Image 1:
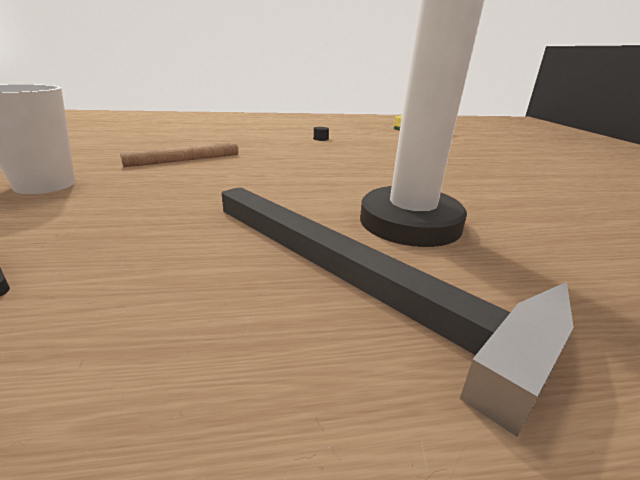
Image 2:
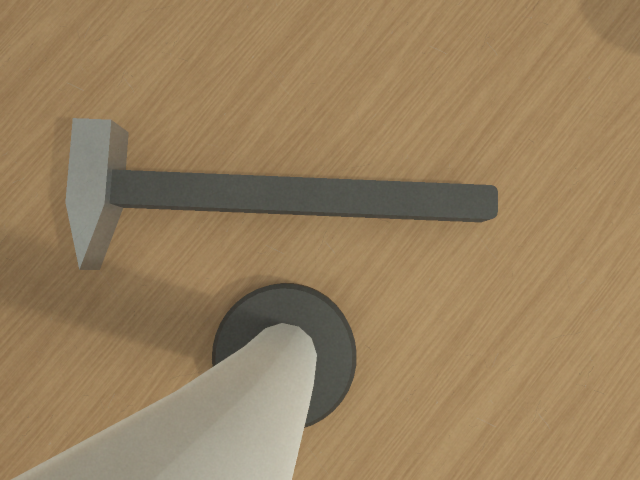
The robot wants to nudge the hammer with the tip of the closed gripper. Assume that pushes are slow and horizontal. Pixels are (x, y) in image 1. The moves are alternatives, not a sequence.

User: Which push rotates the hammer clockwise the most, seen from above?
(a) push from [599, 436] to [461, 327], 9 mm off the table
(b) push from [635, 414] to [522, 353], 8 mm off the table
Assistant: (a)

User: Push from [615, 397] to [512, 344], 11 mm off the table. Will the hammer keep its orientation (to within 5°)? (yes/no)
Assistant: yes

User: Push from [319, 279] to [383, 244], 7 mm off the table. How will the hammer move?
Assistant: It slides, and turns clockwise by about 30° (seen from above).
